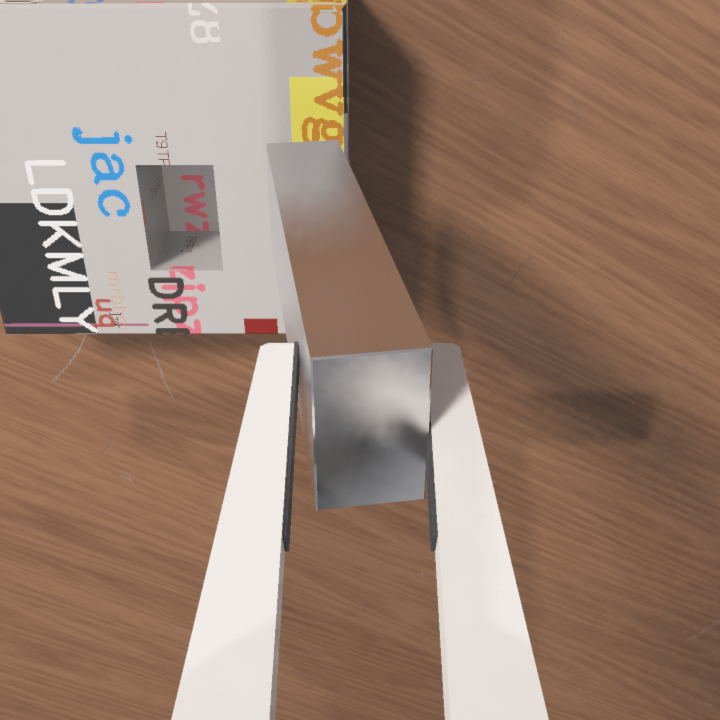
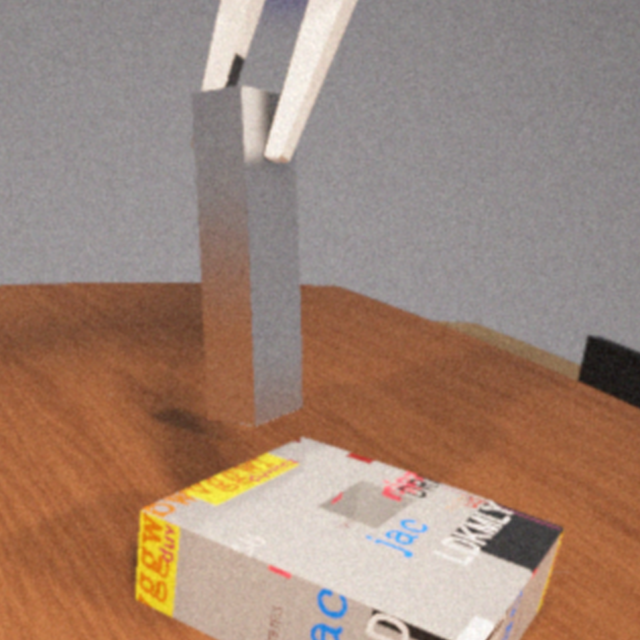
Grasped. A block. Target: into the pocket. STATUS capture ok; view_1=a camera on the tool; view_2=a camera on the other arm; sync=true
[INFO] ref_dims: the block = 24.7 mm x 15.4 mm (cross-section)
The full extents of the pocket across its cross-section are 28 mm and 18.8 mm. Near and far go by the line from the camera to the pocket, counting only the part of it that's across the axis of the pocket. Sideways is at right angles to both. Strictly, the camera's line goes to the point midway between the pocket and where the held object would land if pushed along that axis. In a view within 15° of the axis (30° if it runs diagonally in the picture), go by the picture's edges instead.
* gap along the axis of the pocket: 20.4 mm
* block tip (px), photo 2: (256, 413)
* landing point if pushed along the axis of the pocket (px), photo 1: (308, 166)
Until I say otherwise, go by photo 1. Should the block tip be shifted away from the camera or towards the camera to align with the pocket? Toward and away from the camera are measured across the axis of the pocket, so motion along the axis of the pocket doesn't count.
away
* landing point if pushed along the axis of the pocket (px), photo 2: (248, 480)
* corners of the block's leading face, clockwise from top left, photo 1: (265, 143), (337, 139), (339, 246), (272, 250)
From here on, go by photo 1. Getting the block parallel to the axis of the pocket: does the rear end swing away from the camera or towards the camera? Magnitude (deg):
4 degrees away
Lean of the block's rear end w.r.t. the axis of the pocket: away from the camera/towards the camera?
towards
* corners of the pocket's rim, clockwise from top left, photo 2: (316, 506), (361, 479), (417, 499), (376, 529)
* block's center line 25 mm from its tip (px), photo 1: (316, 242)
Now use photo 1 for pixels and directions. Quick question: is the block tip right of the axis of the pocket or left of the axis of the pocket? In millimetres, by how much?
25.2 mm right
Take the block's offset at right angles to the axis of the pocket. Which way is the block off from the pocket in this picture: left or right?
right
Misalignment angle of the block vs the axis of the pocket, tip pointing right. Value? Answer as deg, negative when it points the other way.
-8
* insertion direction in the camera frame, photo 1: [0.00, -0.53, 0.85]
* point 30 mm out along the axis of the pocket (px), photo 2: (386, 402)
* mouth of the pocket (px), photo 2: (368, 502)
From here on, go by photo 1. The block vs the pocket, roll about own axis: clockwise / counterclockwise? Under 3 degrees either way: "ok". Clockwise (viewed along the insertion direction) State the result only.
ok
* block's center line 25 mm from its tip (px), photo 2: (253, 324)
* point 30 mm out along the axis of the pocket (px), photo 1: (155, 272)
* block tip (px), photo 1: (304, 196)
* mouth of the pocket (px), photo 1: (180, 219)
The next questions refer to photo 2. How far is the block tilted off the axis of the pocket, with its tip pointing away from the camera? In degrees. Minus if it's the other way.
-4
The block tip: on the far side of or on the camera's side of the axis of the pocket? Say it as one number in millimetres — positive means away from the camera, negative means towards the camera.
+2.3
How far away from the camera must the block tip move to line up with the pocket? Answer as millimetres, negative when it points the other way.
-2.3
